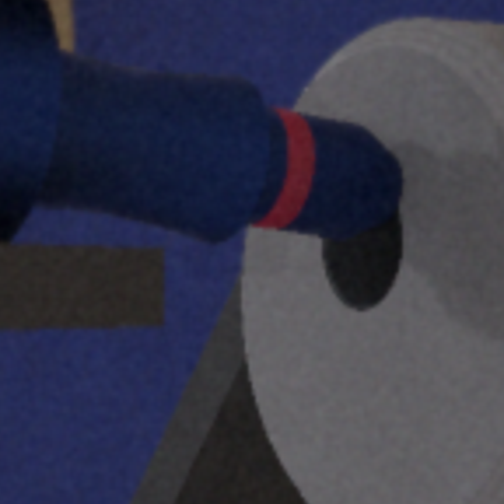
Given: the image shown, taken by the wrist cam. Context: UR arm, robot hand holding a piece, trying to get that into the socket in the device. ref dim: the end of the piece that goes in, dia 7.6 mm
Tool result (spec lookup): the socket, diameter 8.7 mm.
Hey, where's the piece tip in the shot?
(381, 188)
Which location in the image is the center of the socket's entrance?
(361, 241)
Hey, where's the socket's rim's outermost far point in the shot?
(323, 240)
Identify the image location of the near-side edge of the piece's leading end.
(402, 188)
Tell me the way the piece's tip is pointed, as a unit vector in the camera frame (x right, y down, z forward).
[0.85, 0.11, 0.51]
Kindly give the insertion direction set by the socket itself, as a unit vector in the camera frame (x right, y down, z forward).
[0.86, 0.00, 0.52]
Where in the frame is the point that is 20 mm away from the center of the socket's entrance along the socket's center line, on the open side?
(98, 237)
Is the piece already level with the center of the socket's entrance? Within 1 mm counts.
Yes
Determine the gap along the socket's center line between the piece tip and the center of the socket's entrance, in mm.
0 mm
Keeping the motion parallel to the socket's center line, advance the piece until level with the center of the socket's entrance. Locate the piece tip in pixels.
(386, 188)
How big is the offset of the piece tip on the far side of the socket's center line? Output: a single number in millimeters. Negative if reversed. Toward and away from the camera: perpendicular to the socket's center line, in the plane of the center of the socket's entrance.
-3
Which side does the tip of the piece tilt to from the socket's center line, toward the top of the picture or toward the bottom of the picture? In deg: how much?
Down, 7°
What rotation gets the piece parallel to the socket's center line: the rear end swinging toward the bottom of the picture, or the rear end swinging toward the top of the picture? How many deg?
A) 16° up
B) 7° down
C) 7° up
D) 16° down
B
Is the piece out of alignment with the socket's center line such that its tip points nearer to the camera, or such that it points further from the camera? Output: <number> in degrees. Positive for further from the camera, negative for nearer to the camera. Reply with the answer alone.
-1
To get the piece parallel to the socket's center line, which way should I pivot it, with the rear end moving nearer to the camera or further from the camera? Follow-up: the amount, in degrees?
Nearer, 1°
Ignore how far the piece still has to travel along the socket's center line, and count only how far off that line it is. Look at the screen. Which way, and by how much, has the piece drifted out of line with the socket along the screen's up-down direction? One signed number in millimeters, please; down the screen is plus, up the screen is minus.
-4 mm
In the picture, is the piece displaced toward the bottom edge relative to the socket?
No
